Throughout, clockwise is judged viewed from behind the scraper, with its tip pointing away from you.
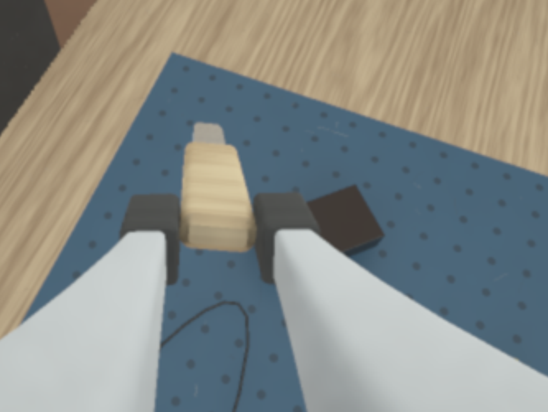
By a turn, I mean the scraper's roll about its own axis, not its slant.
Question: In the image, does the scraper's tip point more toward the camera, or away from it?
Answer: away
